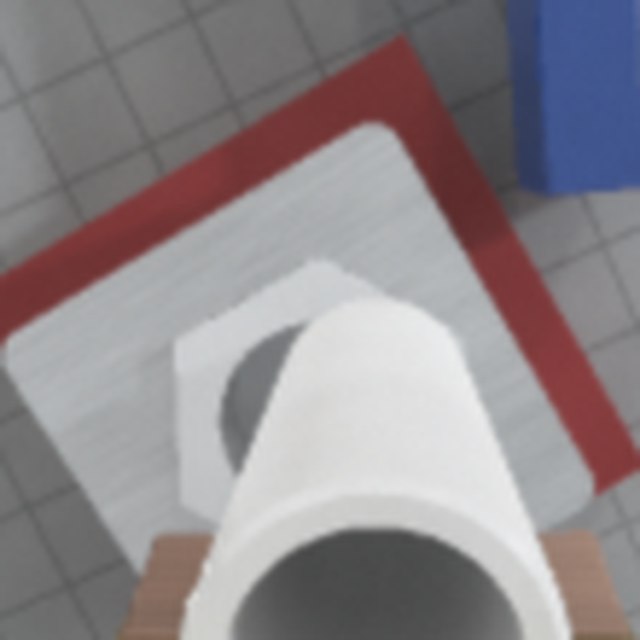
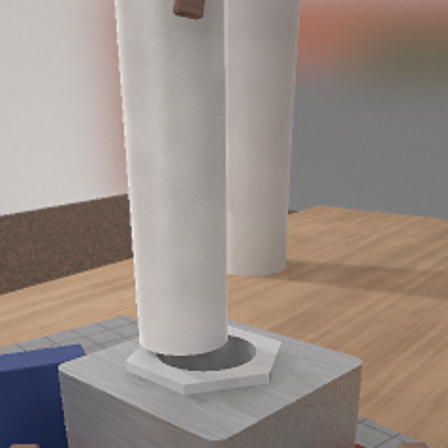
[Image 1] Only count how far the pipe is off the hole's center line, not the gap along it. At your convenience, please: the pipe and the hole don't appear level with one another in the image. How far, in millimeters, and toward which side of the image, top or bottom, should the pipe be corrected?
Toward the bottom, 5.6 mm
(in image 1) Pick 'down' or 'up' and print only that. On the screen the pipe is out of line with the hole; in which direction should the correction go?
down
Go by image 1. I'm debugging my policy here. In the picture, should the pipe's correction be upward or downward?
Downward
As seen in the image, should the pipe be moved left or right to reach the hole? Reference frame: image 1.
Left
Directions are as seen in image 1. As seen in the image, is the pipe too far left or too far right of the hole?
Too far right
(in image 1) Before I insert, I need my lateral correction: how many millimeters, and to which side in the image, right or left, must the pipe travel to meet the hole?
9.1 mm, left
